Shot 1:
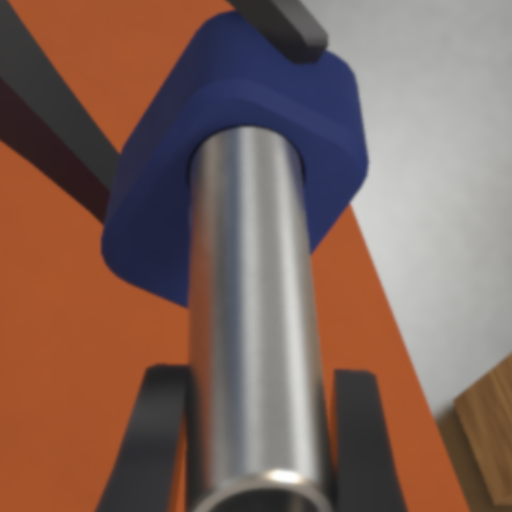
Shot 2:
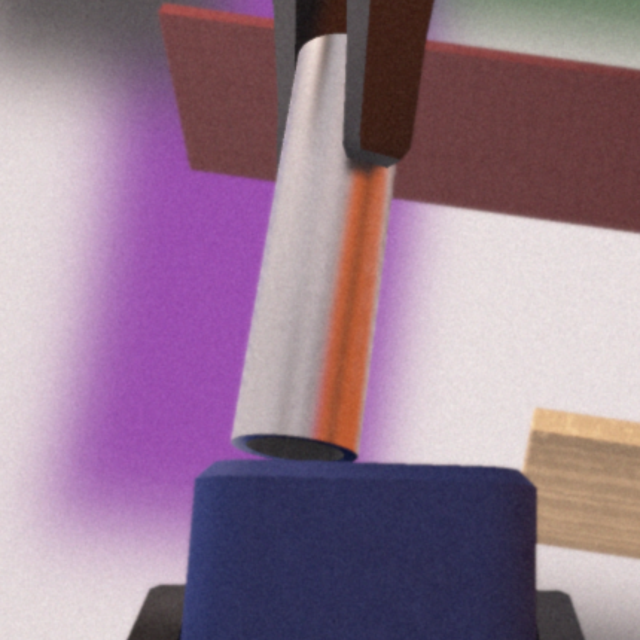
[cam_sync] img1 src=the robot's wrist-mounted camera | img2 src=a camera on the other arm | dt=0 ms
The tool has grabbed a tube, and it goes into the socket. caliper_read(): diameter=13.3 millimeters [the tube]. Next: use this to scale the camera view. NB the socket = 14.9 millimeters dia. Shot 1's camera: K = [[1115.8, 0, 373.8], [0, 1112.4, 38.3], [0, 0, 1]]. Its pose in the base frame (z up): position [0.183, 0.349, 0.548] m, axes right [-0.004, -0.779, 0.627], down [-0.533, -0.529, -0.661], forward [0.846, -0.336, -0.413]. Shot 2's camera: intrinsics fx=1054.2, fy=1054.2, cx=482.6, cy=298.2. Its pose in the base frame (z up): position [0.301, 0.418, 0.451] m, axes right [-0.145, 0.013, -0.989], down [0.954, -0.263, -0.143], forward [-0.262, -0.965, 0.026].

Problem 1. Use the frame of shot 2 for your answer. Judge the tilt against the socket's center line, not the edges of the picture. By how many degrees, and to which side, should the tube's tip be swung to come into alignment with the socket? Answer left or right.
5 degrees, right
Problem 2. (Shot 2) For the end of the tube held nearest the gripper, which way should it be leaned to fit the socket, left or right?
left
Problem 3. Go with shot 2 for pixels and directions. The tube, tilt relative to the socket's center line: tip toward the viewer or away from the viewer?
Toward
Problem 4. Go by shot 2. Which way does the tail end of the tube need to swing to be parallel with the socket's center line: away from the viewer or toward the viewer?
Toward
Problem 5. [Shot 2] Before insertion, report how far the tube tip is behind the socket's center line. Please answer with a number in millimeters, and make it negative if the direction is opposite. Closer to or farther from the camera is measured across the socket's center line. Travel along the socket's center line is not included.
-1
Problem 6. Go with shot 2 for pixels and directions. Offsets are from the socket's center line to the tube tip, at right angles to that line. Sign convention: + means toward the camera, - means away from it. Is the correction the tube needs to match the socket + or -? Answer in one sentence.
The correction is -.
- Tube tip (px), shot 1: [246, 170]
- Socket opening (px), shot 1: [246, 175]
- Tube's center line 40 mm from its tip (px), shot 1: [258, 447]
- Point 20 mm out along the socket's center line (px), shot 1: [242, 277]
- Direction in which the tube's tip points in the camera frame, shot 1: [-0.12, -0.55, 0.83]
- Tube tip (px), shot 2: [295, 450]
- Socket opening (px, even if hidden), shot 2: [312, 470]
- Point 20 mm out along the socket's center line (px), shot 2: [322, 288]
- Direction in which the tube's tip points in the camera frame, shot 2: [-0.08, 0.93, -0.36]
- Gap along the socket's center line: 2 mm
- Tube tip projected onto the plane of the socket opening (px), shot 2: [293, 469]
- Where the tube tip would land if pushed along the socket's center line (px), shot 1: [246, 161]
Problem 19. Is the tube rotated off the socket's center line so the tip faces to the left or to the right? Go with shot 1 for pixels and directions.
Left
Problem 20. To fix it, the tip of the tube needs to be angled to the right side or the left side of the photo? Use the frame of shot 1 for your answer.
It needs to be angled to the right side.
